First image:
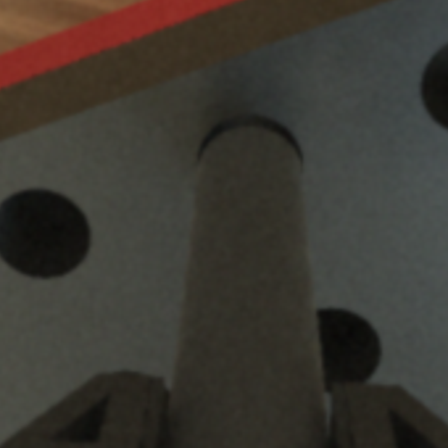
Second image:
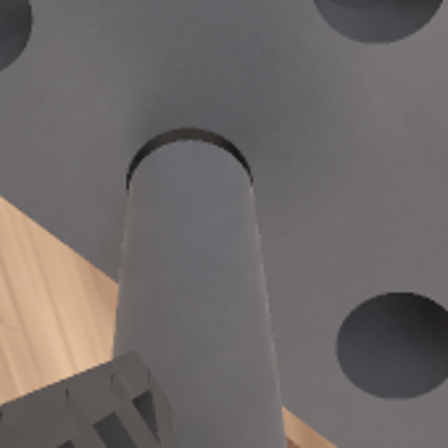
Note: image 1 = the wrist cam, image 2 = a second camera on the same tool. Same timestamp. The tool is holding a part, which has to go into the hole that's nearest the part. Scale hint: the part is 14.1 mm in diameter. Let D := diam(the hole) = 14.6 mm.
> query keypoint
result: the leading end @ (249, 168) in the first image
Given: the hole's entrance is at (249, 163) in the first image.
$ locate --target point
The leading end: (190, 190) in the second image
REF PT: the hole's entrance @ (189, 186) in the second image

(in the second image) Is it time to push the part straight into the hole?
Yes. It's lined up and straight, so guide it straight in.
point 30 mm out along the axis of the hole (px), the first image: (248, 294)
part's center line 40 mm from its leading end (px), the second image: (194, 418)
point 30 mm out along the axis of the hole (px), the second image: (191, 337)
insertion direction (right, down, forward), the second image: [0.07, -0.27, 0.96]
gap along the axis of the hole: 1 mm
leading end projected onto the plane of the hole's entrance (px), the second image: (190, 185)
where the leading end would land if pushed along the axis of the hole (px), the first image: (250, 164)
